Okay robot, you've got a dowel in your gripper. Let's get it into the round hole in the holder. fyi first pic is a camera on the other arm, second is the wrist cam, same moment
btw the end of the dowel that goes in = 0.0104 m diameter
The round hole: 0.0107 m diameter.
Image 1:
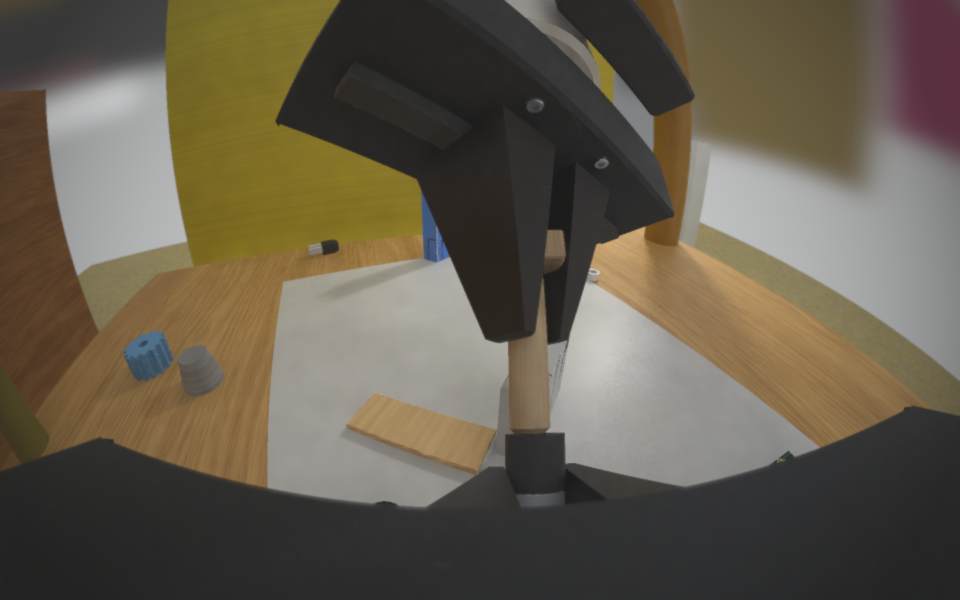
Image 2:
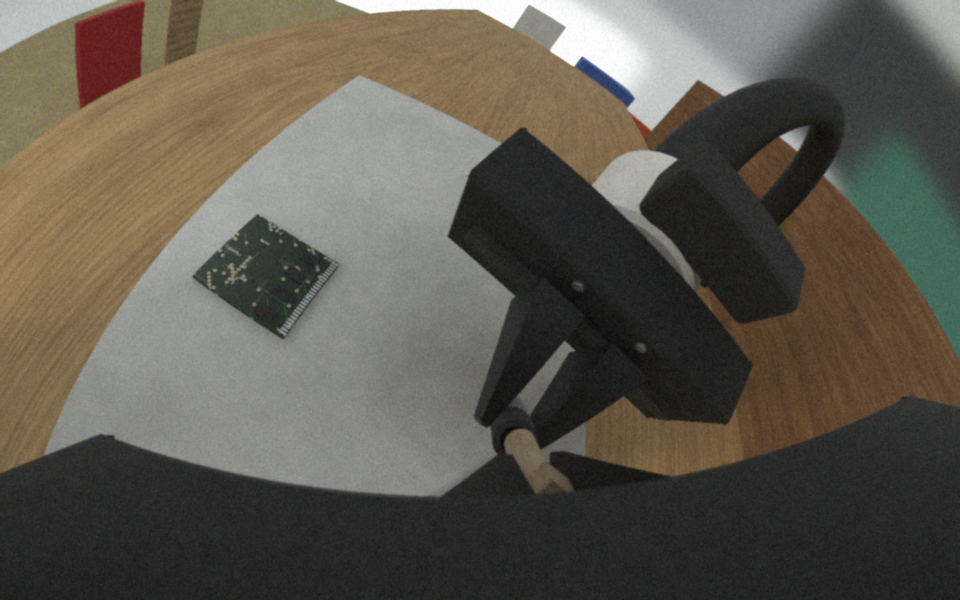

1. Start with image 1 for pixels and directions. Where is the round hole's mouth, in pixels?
(535, 433)
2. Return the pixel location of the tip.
(530, 433)
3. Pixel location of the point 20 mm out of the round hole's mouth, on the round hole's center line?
(533, 358)
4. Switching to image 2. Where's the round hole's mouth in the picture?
(514, 440)
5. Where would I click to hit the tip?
(519, 441)
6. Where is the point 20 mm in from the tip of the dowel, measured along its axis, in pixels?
(528, 467)
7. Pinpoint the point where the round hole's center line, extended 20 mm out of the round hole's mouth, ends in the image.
(521, 466)
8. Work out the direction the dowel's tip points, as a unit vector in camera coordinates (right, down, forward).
[-0.01, -0.03, 1.00]
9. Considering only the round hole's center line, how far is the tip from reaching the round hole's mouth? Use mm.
0 mm
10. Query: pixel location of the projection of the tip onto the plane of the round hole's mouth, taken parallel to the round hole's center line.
(519, 441)
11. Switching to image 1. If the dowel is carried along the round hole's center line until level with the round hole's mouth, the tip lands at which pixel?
(530, 434)
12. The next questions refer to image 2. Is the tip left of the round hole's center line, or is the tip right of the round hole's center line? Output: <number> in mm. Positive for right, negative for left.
1
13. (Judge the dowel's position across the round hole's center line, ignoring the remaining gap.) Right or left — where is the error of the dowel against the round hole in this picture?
Right
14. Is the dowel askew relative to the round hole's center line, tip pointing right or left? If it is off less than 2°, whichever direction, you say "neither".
neither
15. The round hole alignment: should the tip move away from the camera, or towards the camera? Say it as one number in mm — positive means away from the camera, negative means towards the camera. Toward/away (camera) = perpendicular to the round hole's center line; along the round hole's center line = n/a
-1
